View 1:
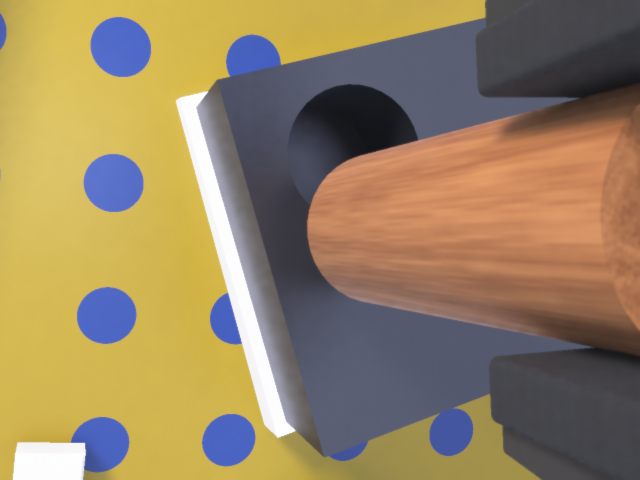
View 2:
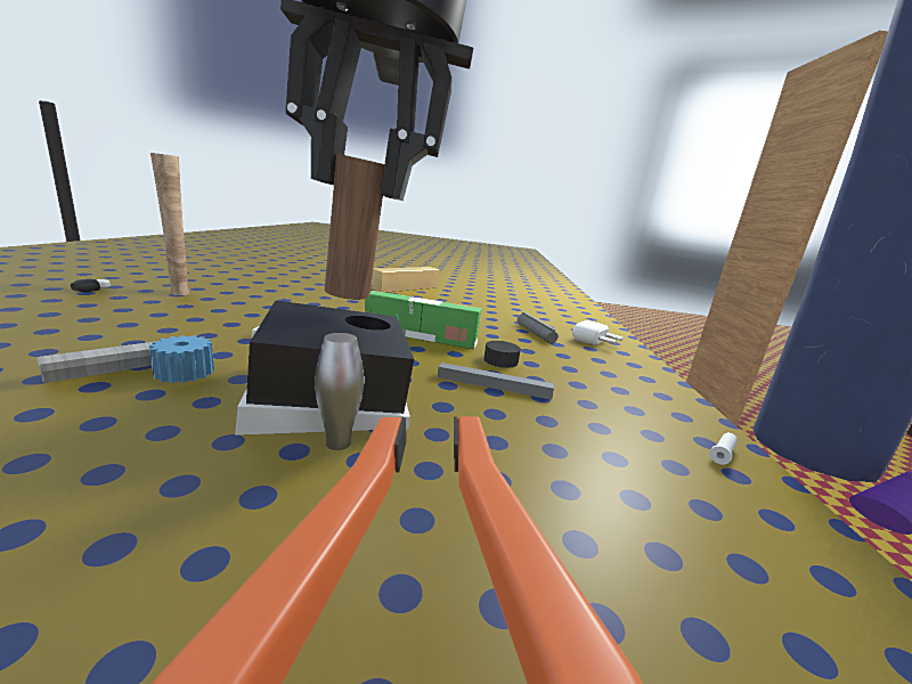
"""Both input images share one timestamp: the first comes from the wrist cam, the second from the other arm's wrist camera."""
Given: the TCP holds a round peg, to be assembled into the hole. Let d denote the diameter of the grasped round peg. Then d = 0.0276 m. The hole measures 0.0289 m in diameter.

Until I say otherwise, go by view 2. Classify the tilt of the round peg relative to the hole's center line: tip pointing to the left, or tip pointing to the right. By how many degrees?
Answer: 1° right
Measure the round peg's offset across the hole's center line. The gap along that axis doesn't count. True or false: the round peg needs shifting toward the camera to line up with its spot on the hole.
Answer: True
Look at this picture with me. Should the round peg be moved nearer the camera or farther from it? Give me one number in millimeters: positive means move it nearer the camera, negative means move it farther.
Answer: +5 mm
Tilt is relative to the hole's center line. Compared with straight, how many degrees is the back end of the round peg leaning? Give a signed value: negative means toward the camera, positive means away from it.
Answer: -3°
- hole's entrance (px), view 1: [355, 154]
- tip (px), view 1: [377, 228]
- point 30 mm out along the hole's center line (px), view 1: [413, 134]
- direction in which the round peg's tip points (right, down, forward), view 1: [-0.34, 0.00, 0.94]
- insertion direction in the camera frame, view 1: [-0.28, 0.00, 0.96]
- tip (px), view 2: [347, 292]
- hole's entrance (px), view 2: [368, 322]
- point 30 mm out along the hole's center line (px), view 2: [374, 276]
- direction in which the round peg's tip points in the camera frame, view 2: [-0.20, 0.91, 0.36]
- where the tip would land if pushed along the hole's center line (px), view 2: [344, 317]
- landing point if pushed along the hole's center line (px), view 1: [349, 229]
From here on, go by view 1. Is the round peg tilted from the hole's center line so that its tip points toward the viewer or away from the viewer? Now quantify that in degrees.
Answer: 3° toward
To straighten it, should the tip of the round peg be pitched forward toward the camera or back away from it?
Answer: The tip should be pitched back away from the camera.
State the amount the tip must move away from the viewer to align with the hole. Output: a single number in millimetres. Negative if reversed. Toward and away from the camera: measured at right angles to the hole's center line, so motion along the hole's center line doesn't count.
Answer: 4
